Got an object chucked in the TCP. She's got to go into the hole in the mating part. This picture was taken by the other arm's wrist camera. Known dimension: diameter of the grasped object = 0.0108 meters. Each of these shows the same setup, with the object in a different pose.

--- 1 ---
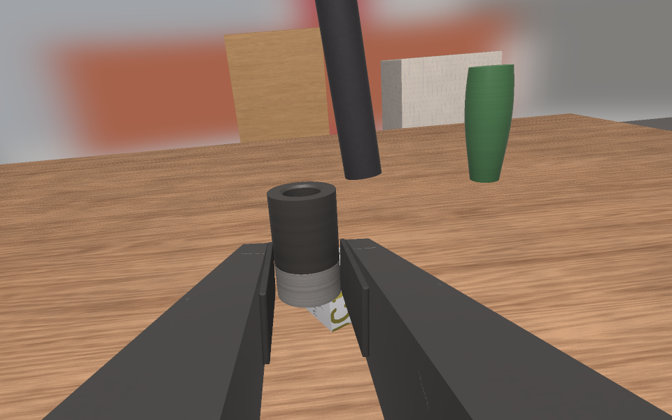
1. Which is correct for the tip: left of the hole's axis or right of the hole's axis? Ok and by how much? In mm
Right, 18.3 mm
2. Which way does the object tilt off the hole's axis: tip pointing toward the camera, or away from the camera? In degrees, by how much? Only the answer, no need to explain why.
Toward, 2°
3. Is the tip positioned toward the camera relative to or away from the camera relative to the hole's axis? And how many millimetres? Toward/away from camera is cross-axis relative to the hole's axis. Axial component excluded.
Away, 0.6 mm
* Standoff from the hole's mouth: 3.4 mm

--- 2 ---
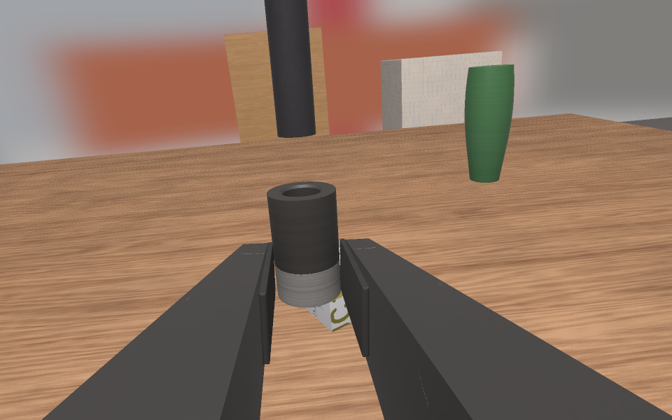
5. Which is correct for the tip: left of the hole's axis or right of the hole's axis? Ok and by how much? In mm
0.0 mm
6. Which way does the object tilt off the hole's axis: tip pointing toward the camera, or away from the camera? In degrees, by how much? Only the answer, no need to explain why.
0°
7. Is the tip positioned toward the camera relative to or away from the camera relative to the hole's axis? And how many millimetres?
0.0 mm
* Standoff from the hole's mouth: 16.2 mm

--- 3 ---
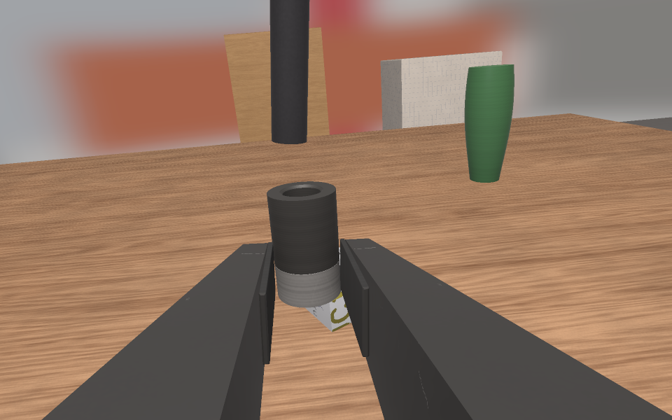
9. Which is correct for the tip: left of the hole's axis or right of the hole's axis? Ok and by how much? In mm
Left, 2.3 mm
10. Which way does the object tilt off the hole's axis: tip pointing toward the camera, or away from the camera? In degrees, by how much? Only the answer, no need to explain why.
Away, 2°
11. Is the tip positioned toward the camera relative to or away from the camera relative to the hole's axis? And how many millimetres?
Away, 9.7 mm
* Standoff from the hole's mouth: 13.2 mm

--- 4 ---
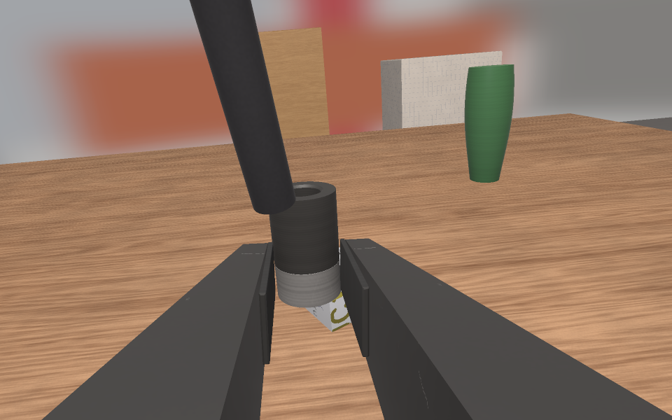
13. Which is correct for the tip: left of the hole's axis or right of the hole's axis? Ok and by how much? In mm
Left, 7.5 mm
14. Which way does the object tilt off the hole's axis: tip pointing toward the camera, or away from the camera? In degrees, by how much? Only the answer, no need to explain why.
Away, 15°
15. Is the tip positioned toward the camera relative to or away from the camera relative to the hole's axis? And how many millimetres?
Toward, 17.7 mm
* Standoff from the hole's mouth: 2.6 mm

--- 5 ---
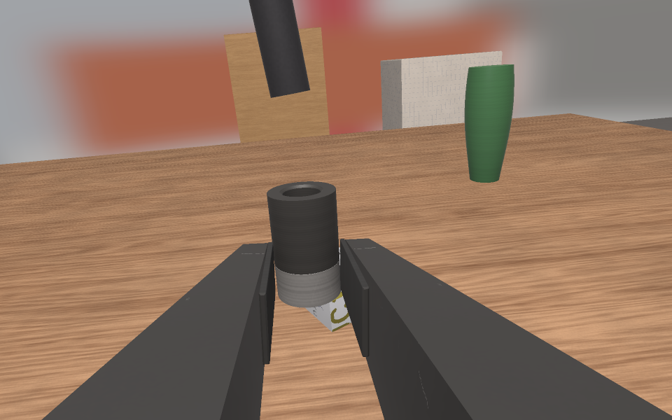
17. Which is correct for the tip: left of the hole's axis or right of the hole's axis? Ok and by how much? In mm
Left, 0.8 mm
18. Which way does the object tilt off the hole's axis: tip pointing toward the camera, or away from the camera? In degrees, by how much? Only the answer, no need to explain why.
Toward, 3°
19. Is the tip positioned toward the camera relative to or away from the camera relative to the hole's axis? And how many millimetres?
Toward, 1.5 mm
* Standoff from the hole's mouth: 27.3 mm

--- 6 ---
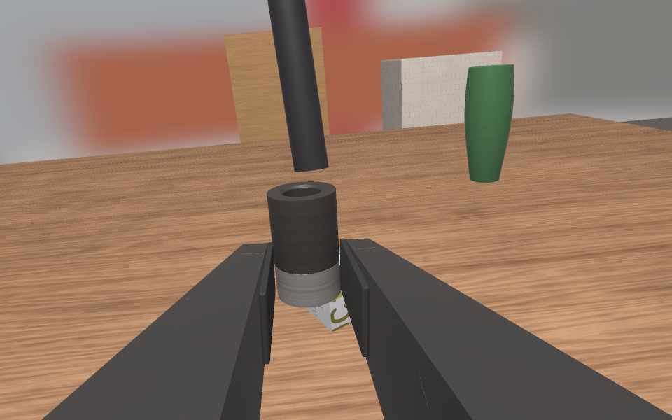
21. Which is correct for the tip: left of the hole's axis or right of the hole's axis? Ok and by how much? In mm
Right, 3.6 mm
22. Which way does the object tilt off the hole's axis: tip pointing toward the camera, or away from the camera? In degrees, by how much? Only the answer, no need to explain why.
Toward, 9°
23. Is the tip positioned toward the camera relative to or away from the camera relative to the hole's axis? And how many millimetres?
Away, 8.3 mm
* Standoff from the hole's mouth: 4.1 mm

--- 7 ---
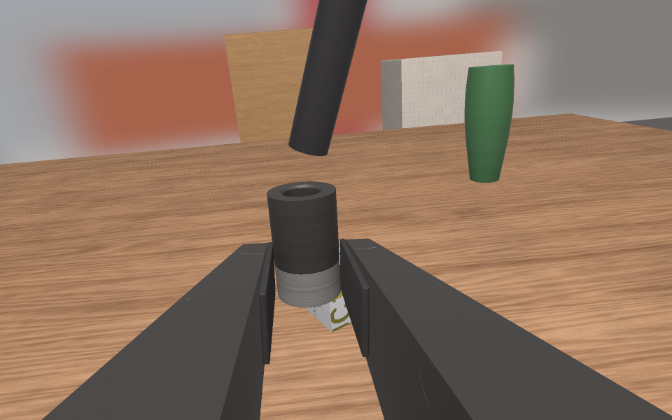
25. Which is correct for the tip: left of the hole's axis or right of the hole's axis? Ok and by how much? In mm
Right, 2.8 mm
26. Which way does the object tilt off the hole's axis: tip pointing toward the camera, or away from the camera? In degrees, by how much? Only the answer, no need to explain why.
Away, 7°
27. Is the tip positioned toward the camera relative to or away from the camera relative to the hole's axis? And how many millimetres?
Toward, 6.7 mm
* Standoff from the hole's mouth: 13.3 mm

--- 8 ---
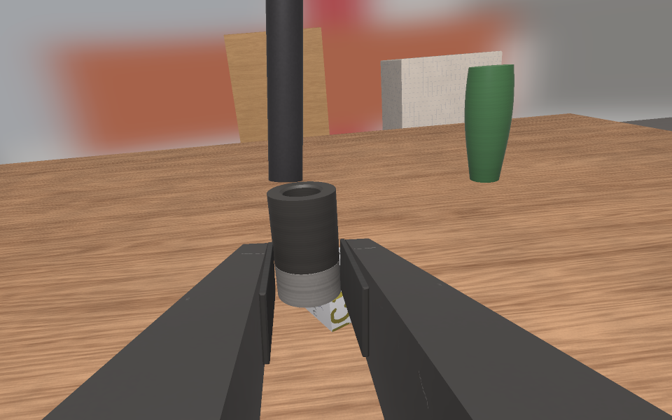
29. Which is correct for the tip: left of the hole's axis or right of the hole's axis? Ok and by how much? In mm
Left, 4.5 mm
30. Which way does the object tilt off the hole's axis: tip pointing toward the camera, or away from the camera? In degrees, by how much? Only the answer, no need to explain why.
Toward, 6°
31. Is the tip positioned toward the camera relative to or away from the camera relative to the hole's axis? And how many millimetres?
Away, 10.4 mm
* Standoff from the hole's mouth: 0.9 mm
